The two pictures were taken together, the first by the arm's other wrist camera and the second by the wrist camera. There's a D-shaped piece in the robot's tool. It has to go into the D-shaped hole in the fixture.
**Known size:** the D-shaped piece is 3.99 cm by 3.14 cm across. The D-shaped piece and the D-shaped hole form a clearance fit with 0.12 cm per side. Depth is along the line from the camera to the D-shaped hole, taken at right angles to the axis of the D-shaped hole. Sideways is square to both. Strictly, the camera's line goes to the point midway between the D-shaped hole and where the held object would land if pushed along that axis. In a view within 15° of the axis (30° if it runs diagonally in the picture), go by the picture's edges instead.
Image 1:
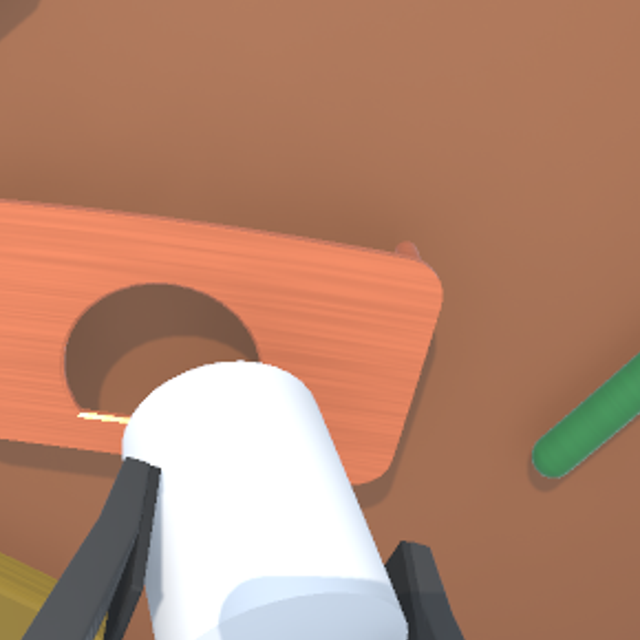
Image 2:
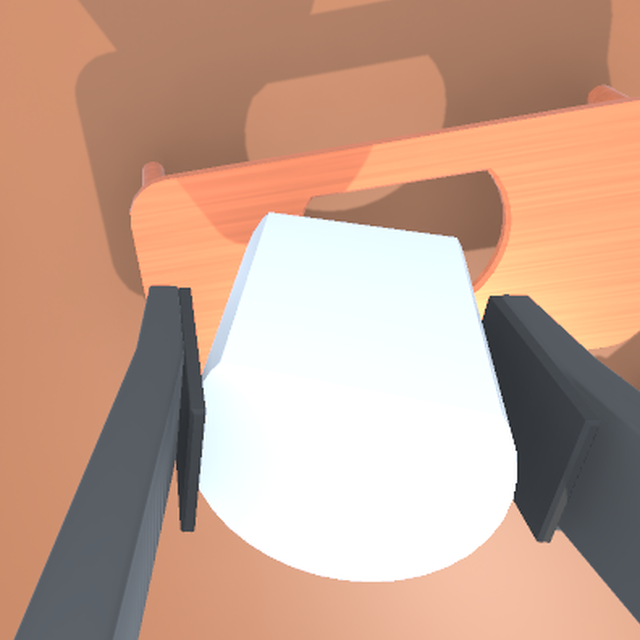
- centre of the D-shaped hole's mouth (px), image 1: [160, 376]
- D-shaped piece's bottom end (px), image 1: [222, 440]
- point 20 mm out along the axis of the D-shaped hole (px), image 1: [150, 431]
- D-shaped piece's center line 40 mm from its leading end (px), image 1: [270, 605]
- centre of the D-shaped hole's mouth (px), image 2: [400, 240]
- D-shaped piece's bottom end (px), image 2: [349, 280]
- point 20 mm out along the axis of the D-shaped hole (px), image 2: [435, 292]
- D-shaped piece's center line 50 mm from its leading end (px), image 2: [341, 451]
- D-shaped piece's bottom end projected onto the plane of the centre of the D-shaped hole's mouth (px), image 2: [330, 239]
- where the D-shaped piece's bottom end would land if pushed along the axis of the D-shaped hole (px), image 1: [225, 395]
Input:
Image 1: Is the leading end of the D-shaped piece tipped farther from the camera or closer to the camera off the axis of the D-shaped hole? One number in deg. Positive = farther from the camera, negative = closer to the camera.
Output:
-7
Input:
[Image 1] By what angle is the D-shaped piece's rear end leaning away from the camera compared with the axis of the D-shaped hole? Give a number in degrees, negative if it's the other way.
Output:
7
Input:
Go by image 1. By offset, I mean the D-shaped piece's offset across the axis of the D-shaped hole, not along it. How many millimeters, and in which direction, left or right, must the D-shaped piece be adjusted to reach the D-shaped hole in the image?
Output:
14 mm, left
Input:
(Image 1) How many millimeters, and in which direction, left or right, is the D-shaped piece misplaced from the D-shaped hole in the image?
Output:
14 mm, right
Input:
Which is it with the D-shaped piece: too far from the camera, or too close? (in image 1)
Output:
Too far from the camera, 3 mm.
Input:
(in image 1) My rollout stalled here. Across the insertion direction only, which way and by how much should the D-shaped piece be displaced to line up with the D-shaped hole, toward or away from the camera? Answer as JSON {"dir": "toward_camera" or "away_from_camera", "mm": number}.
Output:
{"dir": "toward_camera", "mm": 3}
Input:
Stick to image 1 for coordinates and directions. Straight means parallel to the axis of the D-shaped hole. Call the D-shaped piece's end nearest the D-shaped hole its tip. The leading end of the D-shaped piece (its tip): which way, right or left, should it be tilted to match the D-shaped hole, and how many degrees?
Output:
Right, 15°
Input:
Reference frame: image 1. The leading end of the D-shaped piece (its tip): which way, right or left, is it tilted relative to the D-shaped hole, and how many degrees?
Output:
Left, 15°
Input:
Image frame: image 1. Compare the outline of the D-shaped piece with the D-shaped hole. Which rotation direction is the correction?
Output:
Counterclockwise
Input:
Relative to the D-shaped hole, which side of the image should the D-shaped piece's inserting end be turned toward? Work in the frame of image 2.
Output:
Left
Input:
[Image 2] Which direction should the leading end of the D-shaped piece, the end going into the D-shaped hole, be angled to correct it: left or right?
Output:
left
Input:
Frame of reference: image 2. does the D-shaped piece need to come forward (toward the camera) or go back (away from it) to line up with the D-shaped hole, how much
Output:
back, 8 mm
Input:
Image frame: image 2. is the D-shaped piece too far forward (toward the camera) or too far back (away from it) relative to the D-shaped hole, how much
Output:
too far forward, 8 mm
